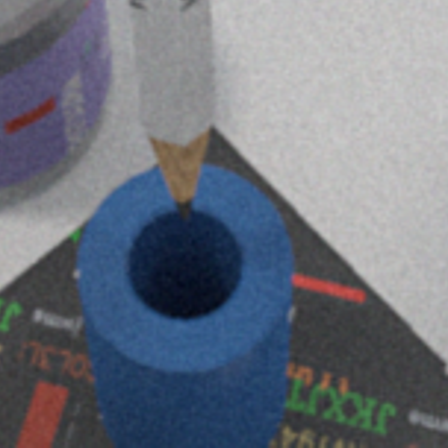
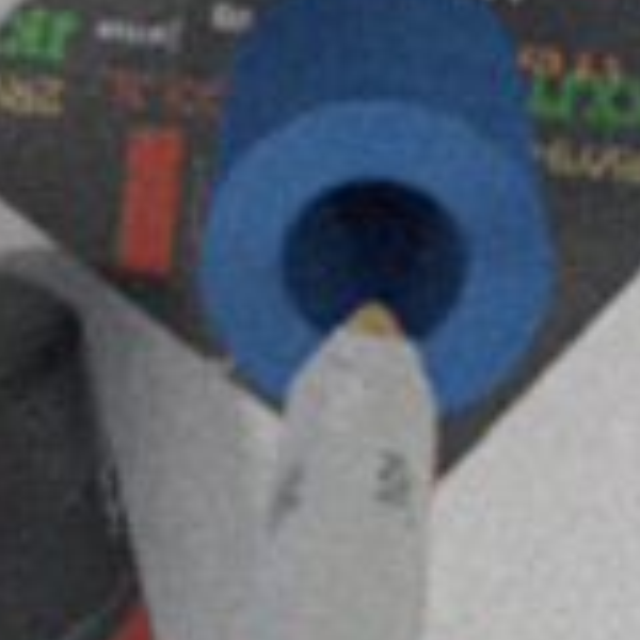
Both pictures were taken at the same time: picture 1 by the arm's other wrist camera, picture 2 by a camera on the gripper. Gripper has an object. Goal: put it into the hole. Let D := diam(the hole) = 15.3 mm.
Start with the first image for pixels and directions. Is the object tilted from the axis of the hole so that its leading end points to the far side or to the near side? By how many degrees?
near side, 7°
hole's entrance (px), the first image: (185, 261)
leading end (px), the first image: (184, 216)
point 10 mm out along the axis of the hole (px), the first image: (183, 227)
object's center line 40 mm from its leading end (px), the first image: (169, 17)
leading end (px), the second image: (375, 305)
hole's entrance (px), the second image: (374, 268)
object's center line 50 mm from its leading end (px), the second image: (345, 535)
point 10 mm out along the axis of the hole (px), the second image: (374, 316)
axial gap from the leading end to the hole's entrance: 11 mm
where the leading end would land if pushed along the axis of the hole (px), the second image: (374, 254)
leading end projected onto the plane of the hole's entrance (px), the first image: (186, 252)
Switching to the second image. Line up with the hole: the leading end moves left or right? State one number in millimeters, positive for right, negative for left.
0
